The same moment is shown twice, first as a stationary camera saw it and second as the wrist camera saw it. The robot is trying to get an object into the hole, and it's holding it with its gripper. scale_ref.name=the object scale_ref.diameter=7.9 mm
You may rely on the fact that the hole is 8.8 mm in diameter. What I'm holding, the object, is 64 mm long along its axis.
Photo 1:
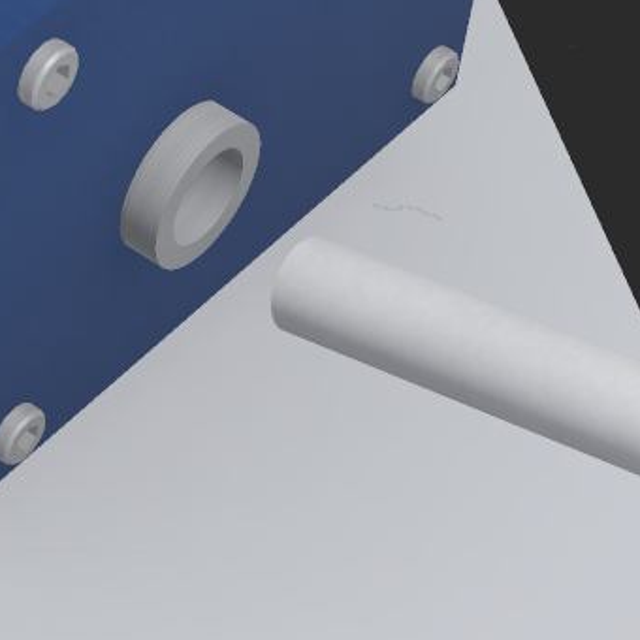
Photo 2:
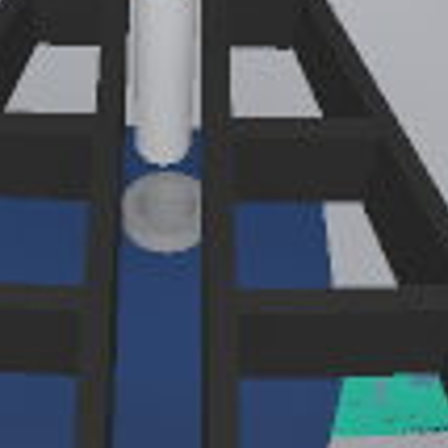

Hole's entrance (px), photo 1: (208, 197)
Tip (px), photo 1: (302, 283)
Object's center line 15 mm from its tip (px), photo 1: (460, 346)
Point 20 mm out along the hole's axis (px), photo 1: (414, 324)
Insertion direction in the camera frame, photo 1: [-0.74, -0.52, 0.43]
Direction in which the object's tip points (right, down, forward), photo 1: [-0.71, -0.35, 0.61]
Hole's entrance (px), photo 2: (166, 203)
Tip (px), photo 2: (162, 141)
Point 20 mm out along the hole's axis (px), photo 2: (168, 105)
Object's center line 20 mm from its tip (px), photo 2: (164, 62)
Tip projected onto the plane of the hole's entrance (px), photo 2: (162, 185)
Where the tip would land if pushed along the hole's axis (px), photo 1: (209, 226)
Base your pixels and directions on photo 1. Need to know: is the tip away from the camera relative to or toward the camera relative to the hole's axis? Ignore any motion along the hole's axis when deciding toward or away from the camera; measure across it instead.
Away
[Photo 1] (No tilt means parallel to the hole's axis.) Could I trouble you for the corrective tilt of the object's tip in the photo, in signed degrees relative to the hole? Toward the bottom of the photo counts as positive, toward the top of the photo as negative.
-9°
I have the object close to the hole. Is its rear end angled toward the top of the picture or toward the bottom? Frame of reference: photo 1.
Top
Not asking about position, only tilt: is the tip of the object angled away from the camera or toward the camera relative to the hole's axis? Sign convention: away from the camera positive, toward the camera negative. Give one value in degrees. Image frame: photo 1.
11
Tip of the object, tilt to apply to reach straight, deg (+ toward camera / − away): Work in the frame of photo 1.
11°
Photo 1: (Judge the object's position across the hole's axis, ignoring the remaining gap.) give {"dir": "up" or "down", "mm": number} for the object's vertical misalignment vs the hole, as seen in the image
{"dir": "down", "mm": 2}
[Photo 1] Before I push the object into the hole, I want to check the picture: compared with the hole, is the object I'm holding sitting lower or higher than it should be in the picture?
lower
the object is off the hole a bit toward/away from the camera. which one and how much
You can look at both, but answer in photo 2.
away, 4 mm
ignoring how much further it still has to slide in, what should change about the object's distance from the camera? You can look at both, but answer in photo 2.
make it closer
